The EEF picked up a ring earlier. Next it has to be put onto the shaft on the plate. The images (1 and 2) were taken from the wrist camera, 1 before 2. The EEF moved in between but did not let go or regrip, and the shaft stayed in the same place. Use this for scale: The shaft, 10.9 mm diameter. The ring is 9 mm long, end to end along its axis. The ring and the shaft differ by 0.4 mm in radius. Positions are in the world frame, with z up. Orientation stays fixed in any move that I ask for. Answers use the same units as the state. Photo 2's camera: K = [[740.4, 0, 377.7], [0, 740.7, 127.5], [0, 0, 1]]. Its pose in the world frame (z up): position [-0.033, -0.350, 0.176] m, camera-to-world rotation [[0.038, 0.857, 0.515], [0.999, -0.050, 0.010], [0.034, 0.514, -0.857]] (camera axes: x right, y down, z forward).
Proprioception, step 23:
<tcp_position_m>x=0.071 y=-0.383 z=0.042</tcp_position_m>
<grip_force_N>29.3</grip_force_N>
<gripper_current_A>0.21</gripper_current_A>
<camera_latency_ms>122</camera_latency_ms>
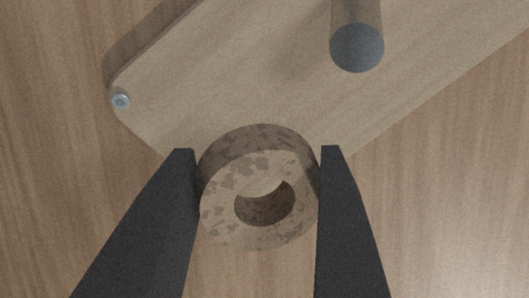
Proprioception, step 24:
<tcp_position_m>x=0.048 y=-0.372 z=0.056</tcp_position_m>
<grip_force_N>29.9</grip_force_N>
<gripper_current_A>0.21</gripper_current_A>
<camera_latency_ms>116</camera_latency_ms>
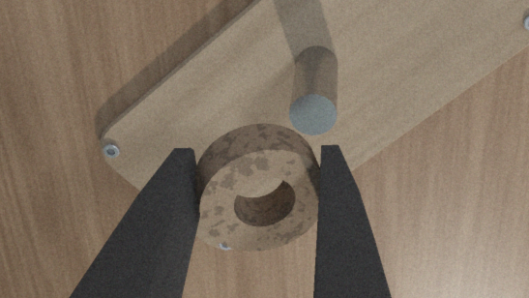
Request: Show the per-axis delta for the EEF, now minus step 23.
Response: x=-0.023 y=0.011 z=0.014
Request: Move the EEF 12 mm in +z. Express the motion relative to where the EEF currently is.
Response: x=0.000 y=0.000 z=0.012
